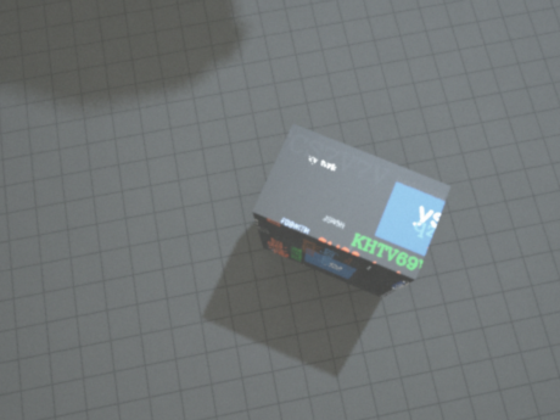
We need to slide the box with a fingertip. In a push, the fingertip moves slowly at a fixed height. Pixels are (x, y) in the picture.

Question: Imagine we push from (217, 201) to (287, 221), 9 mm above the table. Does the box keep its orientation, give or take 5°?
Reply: Yes.

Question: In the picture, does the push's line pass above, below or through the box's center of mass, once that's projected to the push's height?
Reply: Through it

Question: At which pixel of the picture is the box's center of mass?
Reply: (343, 221)

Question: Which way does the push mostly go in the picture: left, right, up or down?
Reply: right
